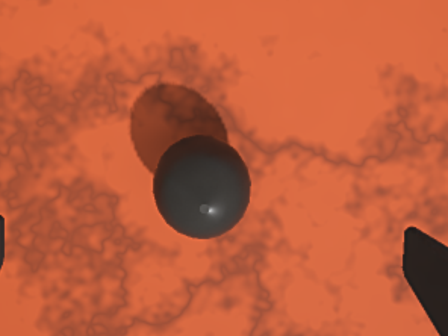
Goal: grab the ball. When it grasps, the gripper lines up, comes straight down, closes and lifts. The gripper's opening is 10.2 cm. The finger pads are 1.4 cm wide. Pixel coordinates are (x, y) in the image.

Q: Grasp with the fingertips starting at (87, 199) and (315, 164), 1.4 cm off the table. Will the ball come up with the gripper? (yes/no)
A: yes
